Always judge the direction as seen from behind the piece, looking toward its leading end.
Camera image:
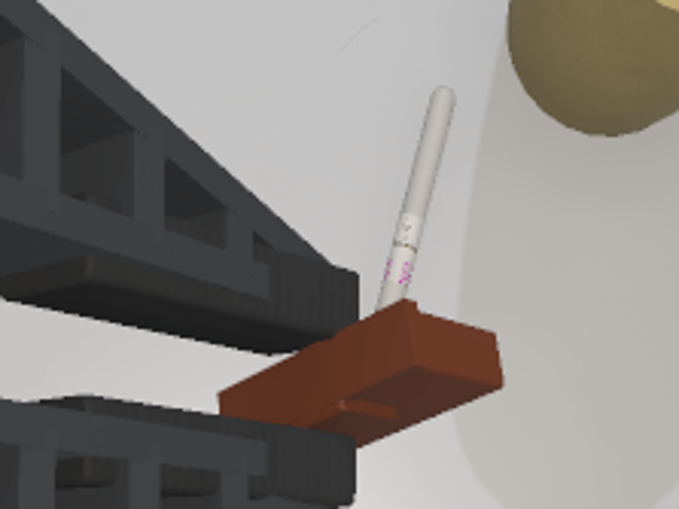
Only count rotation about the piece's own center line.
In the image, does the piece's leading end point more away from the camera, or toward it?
Away
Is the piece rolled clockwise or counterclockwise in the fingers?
Counterclockwise
